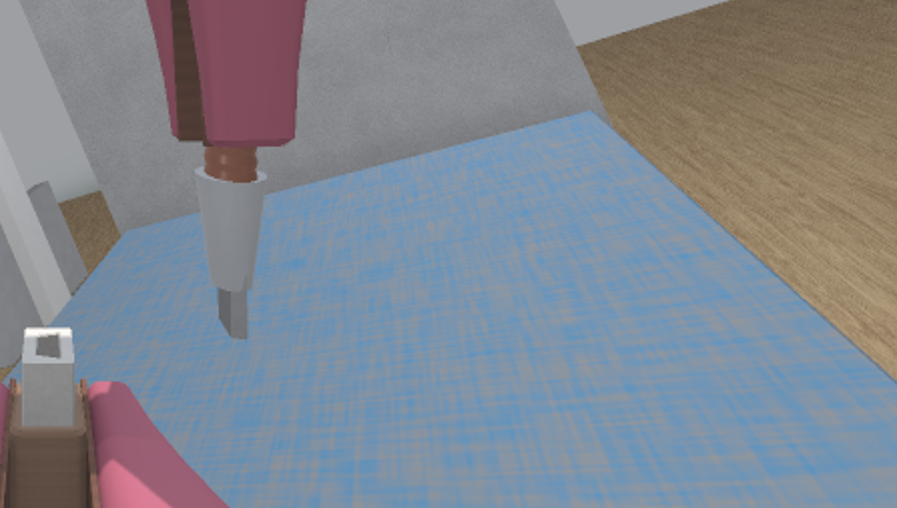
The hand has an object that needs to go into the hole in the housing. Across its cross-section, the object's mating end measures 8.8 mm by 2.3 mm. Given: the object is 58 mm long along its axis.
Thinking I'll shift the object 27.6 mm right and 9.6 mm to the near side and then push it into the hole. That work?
Not yet. That move goes the wrong way. Swing the object's tail end 6° to the far side, pivoting on its tip. Move the object 27.6 mm left and 9.6 mm to the near side. Then slide it straight in.

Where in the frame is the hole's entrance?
[48, 344]

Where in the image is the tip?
[231, 327]

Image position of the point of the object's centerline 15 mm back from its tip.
[230, 231]

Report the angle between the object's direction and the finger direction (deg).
7

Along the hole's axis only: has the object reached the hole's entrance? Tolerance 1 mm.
Yes

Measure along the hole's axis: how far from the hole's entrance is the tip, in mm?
0.6 mm

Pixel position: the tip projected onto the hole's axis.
[48, 340]

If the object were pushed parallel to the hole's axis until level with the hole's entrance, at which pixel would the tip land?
[231, 331]
